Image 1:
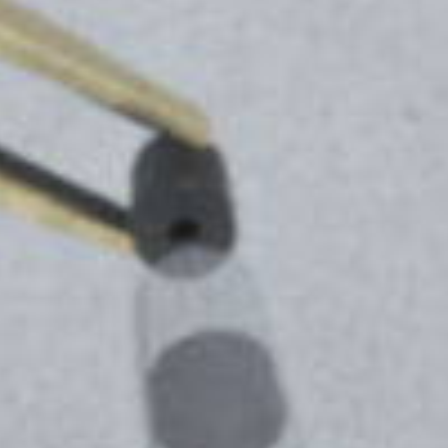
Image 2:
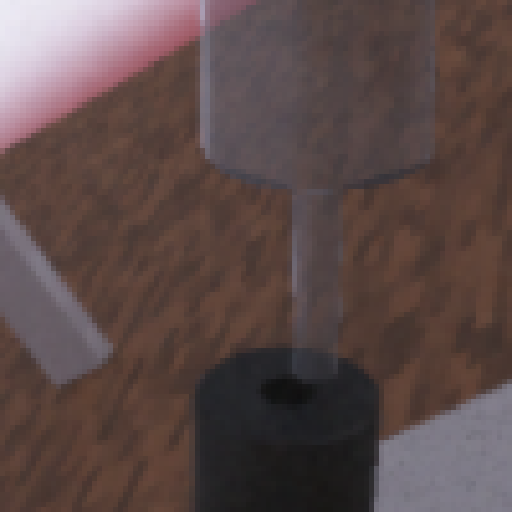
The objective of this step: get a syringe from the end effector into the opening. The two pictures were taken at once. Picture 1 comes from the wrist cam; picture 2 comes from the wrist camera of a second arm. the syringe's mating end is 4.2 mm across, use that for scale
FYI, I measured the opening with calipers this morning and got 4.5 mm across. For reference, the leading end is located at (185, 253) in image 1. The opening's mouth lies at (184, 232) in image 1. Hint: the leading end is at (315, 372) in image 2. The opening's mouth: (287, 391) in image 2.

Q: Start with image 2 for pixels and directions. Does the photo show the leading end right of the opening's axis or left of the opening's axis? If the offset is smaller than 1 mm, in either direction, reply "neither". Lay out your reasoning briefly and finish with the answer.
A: Leading end at (315, 372), opening at (287, 391)
Gap along the axis ≈ 0.9 mm
Pushed straight in, it lands at (315, 381)
Its miss has a component of 27.0 px right
Scale that way ≈ 12.51 px/mm
Offset = 27.0 / 12.51 = 2.2 mm
So: Right
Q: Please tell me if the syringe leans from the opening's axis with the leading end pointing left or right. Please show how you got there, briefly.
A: Leading end at (315, 372)
30 mm back along its center line: (318, 15)
If it were straight, that would be at (330, 19)
The difference has a component of 12.2 px left
At about 13.56 px/mm, that's 12.2 / 13.56 = 0.9 mm
Its back end leans asin(0.9 / 30) = 2° that way, so its leading end points right
So: Right
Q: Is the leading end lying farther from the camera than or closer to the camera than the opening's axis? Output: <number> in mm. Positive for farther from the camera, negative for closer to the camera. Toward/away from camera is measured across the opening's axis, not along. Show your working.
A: Image 2: leading end at (315, 372), opening at (287, 391)
Image 1: leading end at (185, 253), opening at (184, 232)
Let g be the gap along the axis, d the offset away from image 2's camera, and s the offset to the right in image 2
s ≈ 2.2 mm
In image 2 it looks 1.6 mm out along the axis: 0.85 g + 0.53 d = 1.6
In image 1 it looks -0.1 mm across the axis (right is positive): 0.77 d - 0.64 s = -0.1
Solving: g = 0.8 mm, d = 1.7 mm
So: 1.7
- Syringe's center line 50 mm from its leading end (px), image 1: (222, 428)
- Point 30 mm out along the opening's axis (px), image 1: (193, 326)
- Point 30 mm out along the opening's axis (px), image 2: (300, 38)
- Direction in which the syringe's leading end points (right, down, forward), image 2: [0.03, 0.97, 0.26]
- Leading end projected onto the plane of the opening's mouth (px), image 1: (185, 250)
